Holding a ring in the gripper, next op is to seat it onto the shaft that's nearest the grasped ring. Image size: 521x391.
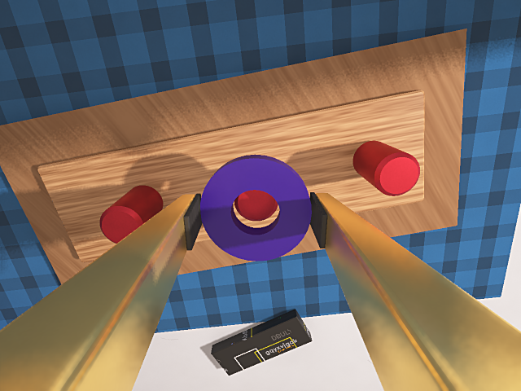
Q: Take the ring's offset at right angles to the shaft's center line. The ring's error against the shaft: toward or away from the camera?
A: Away
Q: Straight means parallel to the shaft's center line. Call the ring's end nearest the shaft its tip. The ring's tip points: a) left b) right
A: b
